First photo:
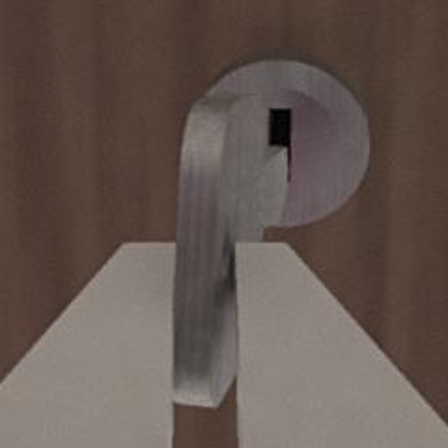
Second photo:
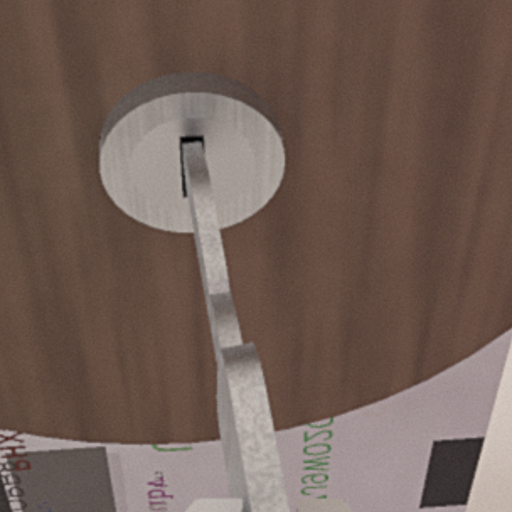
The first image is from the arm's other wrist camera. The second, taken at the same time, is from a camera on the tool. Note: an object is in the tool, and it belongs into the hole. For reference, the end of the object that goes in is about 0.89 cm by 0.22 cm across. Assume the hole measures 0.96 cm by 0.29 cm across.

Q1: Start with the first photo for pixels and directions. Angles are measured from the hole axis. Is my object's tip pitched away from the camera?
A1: Yes.
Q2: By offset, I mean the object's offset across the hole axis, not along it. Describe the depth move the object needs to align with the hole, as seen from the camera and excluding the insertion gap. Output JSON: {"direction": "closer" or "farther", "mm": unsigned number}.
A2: {"direction": "closer", "mm": 4.0}
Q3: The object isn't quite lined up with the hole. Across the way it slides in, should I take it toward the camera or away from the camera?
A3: toward
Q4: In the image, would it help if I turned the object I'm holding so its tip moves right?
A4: No
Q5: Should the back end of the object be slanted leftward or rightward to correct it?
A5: It should be slanted rightward.
